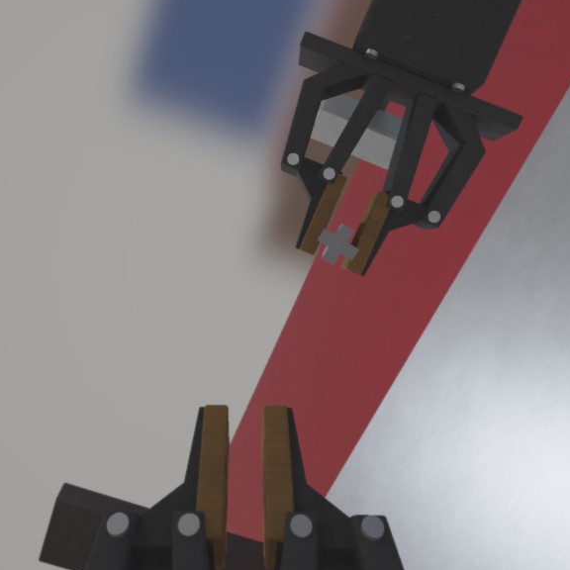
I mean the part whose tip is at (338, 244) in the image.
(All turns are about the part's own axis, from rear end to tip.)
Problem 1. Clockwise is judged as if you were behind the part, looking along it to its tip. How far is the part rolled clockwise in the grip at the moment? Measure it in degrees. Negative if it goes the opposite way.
-8
